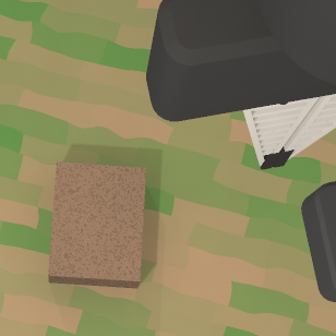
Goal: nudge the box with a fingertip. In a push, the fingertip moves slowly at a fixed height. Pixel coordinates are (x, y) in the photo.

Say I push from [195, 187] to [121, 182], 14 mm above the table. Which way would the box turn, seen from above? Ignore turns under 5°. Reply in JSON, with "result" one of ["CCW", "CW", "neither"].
{"result": "CCW"}
